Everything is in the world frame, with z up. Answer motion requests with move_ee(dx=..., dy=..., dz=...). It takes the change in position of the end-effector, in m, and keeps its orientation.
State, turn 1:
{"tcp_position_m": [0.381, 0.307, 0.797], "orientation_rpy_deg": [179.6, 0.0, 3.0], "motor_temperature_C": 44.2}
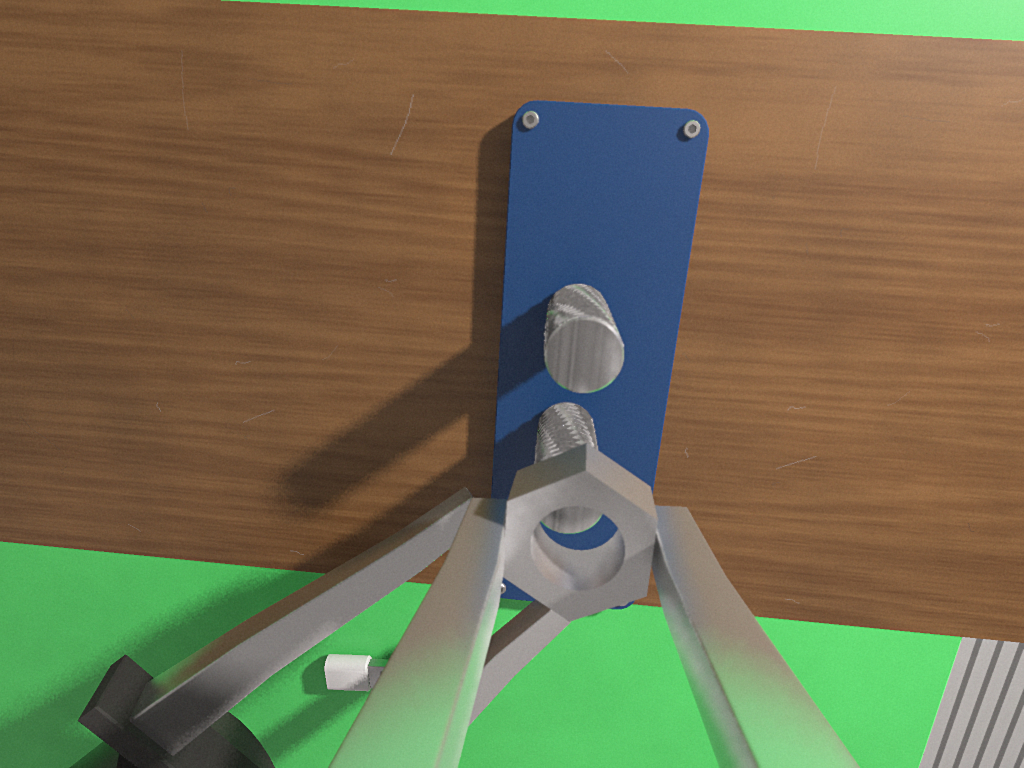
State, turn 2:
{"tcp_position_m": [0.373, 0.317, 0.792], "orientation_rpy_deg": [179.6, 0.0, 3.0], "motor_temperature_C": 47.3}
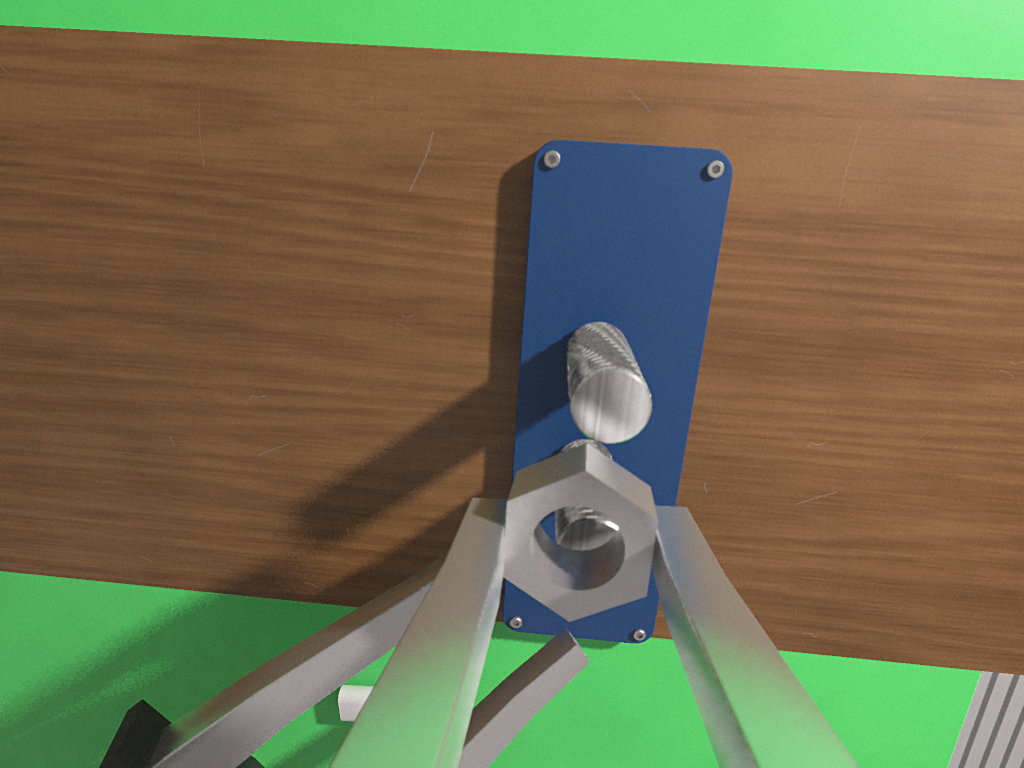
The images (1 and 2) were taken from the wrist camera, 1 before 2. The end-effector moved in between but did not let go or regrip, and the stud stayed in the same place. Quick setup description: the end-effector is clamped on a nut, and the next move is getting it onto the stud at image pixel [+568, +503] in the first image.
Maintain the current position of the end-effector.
move_ee(dx=0.000, dy=0.000, dz=0.000)
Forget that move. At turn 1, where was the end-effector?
[0.381, 0.307, 0.797]
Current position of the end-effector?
[0.373, 0.317, 0.792]
